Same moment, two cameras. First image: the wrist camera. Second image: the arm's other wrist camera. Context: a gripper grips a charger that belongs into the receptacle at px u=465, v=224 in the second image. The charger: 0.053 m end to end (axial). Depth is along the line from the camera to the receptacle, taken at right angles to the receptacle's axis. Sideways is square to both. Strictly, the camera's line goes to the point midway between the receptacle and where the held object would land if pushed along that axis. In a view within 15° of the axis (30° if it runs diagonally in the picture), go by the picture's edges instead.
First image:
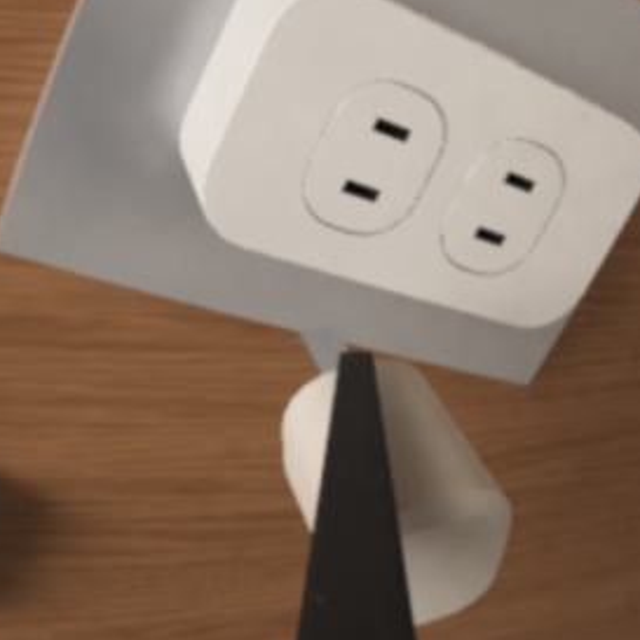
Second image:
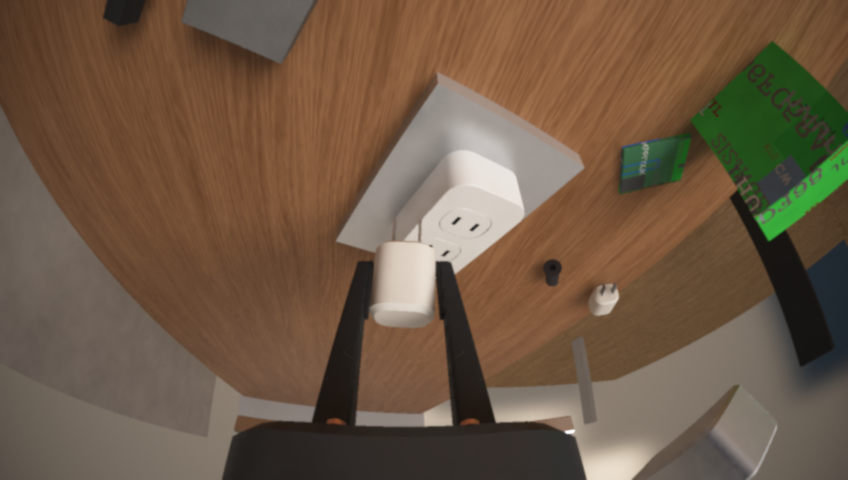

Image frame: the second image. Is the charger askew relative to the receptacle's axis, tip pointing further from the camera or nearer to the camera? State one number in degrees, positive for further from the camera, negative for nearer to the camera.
-1
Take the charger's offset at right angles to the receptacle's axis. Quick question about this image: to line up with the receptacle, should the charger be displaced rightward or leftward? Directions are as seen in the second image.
It should be displaced rightward.
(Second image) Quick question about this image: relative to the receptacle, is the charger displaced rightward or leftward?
It's displaced leftward.
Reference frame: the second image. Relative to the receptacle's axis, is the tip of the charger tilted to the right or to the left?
right
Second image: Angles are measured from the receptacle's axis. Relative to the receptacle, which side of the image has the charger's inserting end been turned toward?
Right
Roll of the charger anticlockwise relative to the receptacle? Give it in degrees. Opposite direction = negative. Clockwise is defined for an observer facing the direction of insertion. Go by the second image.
27
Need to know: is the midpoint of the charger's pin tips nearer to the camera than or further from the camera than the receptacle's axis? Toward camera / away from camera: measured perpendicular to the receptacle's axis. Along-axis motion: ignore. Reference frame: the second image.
nearer
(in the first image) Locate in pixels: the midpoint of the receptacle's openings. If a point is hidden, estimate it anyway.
(376, 160)
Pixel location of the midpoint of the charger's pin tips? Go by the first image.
(316, 358)
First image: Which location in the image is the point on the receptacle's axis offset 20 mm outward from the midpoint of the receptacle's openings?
(419, 206)
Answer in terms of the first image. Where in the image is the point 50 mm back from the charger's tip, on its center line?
(428, 561)
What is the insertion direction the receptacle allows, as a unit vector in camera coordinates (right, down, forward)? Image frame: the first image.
[-0.33, -0.43, 0.84]
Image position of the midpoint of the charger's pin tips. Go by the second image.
(407, 222)
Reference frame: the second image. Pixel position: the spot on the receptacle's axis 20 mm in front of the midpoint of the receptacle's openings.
(468, 253)
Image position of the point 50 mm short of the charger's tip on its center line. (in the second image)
(402, 313)
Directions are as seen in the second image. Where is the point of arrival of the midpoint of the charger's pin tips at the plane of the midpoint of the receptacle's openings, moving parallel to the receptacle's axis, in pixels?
(408, 205)
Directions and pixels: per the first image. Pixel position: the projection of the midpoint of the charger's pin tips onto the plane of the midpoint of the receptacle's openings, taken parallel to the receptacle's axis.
(300, 325)
